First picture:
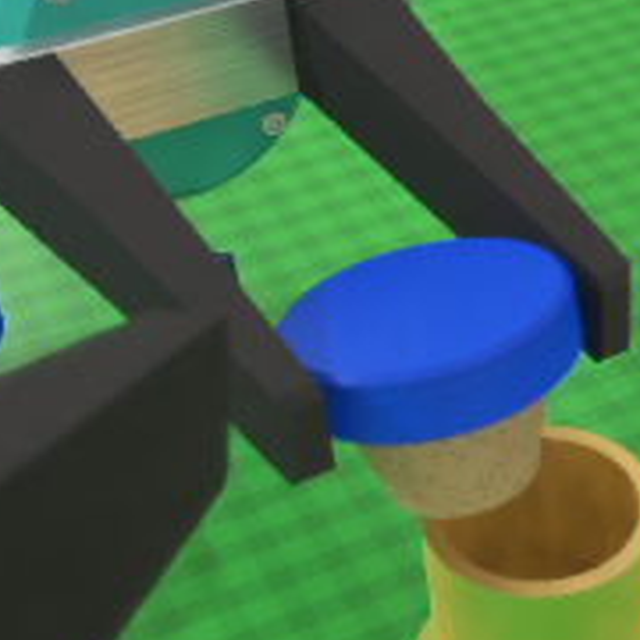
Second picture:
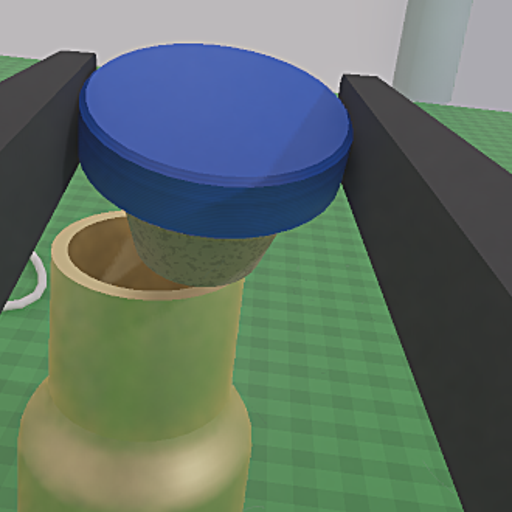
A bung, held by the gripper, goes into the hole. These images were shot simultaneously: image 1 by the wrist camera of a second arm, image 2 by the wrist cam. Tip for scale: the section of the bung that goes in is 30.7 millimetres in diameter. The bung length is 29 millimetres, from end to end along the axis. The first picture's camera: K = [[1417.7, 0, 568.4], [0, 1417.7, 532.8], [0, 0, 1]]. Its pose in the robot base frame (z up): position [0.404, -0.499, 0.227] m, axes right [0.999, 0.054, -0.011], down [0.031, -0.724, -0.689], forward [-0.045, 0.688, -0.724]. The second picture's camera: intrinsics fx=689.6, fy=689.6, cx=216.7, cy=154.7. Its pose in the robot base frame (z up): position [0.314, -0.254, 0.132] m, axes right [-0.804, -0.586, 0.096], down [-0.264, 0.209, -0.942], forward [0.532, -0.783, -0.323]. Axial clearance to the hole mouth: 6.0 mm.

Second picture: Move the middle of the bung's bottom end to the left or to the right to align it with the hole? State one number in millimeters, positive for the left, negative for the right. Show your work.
Leading end at (198, 241), hole at (150, 249)
Gap along the axis ≈ 6.0 mm
Pushed straight in, it lands at (195, 270)
Its miss has a component of 47.0 px to the right
Scale that way ≈ 5.35 px/mm
Offset = 47.0 / 5.35 = 8.8 mm
=> 8.8

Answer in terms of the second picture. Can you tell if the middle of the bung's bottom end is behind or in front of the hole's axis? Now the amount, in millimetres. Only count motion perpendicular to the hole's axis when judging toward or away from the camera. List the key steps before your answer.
The second picture: leading end at (198, 241), hole at (150, 249)
The first picture: leading end at (464, 474), hole at (539, 506)
Let g be the gap along the axis, d the offset away from the second picture's camera, and s the offset to the right in the second picture
s ≈ 8.8 mm
In the second picture it looks 1.9 mm out along the axis: 0.89 g + 0.45 d - 0.02 s = 1.9
In the first picture it looks 5.3 mm out along the axis: 0.7 g - 0.6 d - 0.38 s = 5.3
Solving: g = 6.0 mm, d = -7.3 mm
=> in front, 7.3 mm

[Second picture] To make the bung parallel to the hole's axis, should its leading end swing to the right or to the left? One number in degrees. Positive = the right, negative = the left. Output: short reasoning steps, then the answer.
Leading end at (198, 241)
20 mm back along its center line: (211, 148)
If it were straight, that would be at (208, 135)
The difference has a component of 3.1 px to the right
At about 5.98 px/mm, that's 3.1 / 5.98 = 0.5 mm
Its upper end leans asin(0.5 / 20) = 1° that way, so its leading end points to the left
=> 1

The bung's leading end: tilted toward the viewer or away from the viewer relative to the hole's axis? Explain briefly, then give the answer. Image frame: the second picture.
If it were straight, the bung would be seen about 64° from end-on
It's seen about 49° from end-on
Its upper end leans 64 - 49 = 15° toward the viewer, so its leading end points away from the viewer
=> away
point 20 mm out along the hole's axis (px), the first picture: (536, 408)
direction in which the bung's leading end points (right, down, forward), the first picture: [0.17, 0.81, 0.57]
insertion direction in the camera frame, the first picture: [0.01, 0.69, 0.72]
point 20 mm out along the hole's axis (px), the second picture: (157, 150)
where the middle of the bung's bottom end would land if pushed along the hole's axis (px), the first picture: (466, 501)
